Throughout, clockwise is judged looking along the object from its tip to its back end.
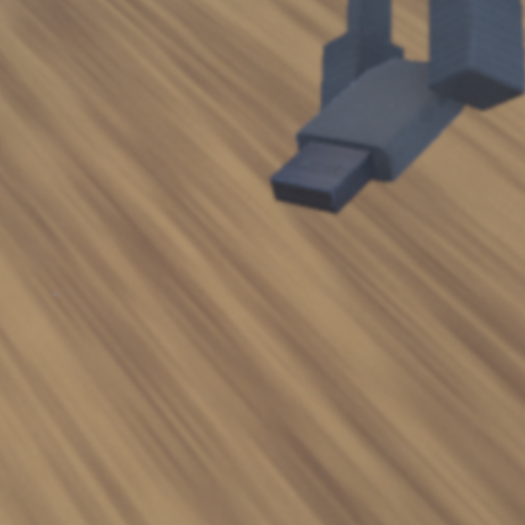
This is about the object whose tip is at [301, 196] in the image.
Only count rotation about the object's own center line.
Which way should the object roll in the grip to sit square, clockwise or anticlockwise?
anticlockwise
